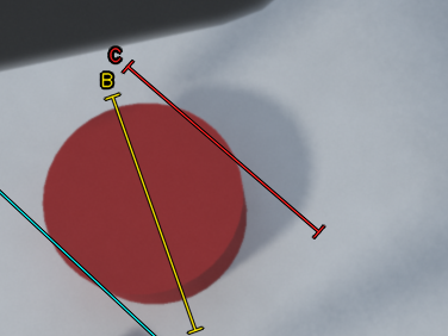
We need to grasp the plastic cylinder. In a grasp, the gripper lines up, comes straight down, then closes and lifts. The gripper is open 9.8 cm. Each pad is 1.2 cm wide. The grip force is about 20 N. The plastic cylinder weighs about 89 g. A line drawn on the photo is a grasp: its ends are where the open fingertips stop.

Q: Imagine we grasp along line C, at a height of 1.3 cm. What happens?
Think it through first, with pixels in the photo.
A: Open fingertips: [127, 66] and [318, 231]
Way in: clear.
The fingers overlap it by 1.3 cm from their tips.
They only catch its edge, so the first finger pushes it aside.
Answer: A finger catches its edge, and pushes it aside.
